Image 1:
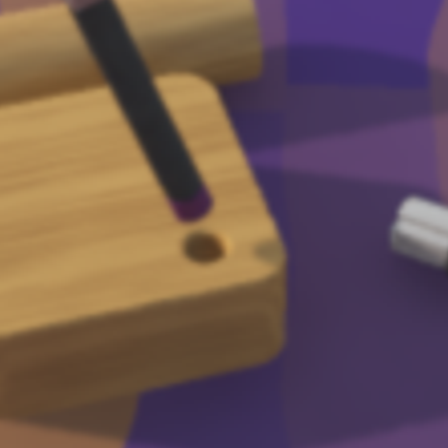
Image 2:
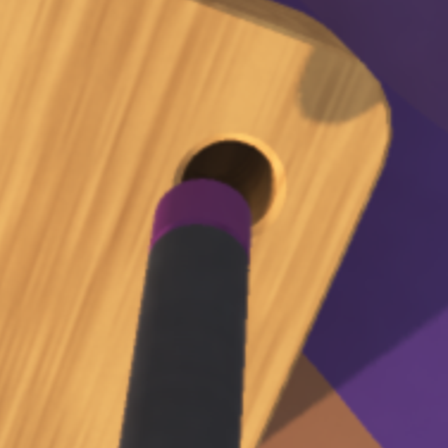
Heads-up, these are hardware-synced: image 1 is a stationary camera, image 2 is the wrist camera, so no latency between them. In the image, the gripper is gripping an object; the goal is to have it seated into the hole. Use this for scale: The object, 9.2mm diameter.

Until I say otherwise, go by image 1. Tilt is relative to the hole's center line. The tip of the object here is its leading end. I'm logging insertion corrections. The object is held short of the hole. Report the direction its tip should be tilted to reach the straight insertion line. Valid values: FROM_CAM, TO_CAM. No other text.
TO_CAM
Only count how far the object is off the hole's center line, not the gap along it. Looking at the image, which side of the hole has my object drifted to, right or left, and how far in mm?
Left, 2.0 mm
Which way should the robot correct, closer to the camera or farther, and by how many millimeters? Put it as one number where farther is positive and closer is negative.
-2.4 mm
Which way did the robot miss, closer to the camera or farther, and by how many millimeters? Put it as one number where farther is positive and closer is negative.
+2.4 mm
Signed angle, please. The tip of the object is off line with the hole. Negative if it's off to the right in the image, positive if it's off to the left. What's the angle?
-18°
